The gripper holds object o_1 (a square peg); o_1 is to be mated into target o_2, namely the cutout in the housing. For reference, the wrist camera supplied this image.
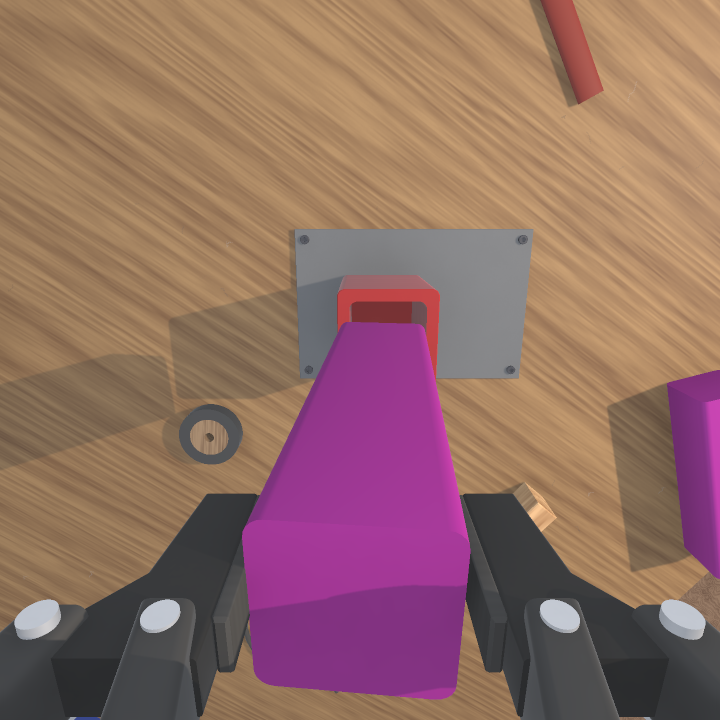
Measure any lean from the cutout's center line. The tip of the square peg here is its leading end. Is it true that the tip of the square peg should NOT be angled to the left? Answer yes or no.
no
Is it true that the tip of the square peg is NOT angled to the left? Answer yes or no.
yes
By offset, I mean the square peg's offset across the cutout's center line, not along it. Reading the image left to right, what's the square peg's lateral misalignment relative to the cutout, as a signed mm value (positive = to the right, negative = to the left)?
-3.7 mm
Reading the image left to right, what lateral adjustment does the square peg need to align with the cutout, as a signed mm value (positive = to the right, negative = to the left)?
+3.7 mm
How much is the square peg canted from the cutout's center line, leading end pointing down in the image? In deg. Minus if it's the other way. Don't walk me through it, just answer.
-3
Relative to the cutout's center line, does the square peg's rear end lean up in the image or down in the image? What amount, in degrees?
3 degrees down
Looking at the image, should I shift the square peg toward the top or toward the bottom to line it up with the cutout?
Shift it toward the top of the image.
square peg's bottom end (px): (381, 363)
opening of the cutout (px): (387, 339)
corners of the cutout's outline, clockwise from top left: (349, 301), (427, 301), (424, 376), (349, 376)
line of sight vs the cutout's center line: 14 degrees
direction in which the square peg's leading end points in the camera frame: [0.08, -0.32, 0.95]
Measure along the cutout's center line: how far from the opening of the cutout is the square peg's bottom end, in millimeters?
Can't tell exactly when looking along the axis: about 10 to 31 mm. A look from the side would help.
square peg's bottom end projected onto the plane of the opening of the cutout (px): (379, 348)
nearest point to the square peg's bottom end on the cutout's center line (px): (391, 353)
